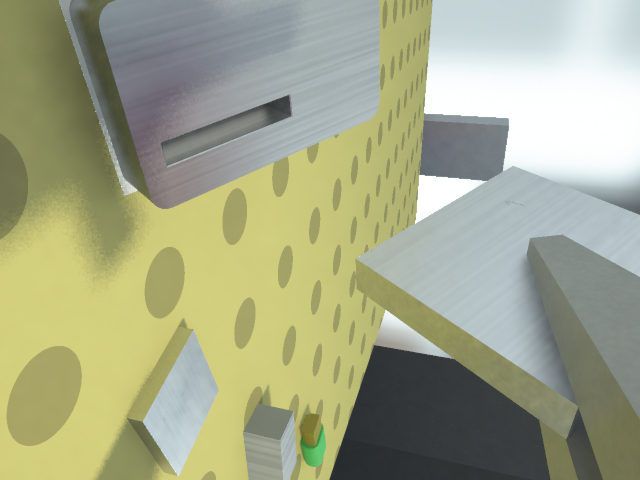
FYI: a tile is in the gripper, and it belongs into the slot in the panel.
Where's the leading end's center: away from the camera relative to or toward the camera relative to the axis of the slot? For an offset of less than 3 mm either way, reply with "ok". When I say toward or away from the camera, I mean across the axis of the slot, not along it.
toward
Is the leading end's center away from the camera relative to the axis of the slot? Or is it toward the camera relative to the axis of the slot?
toward
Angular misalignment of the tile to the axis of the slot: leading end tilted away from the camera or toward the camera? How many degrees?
away, 1 degree
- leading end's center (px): [440, 221]
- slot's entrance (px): [232, 128]
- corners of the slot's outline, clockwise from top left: [161, 143], [289, 95], [291, 116], [167, 166]
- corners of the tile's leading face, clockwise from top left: [354, 257], [512, 165], [507, 193], [355, 288]
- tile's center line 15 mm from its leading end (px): [515, 260]
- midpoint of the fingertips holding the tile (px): [536, 265]
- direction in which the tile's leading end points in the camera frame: [-0.63, -0.43, 0.64]
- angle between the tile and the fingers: 34 degrees
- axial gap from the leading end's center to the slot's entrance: 74.1 mm
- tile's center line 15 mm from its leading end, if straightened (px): [516, 260]
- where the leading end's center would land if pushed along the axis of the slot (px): [218, 108]
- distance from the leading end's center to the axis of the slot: 7.6 mm
